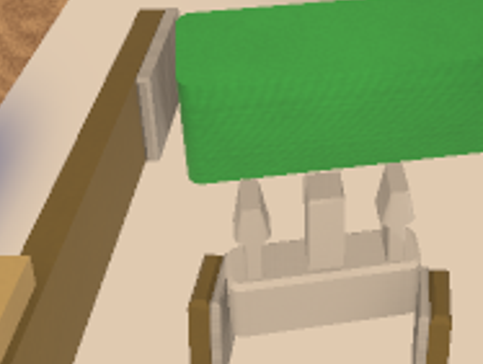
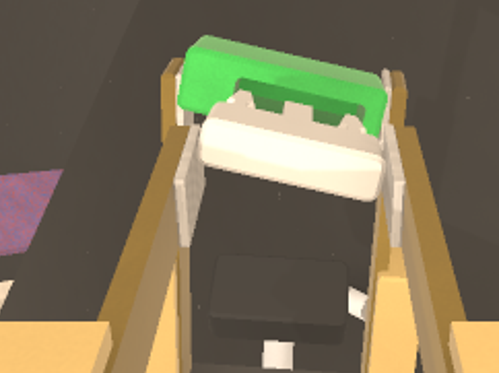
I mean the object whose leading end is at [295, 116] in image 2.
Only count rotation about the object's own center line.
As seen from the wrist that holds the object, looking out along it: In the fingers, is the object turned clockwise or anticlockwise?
clockwise
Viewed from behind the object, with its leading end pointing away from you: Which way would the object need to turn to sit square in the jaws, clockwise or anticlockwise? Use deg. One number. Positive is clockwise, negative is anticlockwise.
-13
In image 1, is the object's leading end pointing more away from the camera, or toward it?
toward
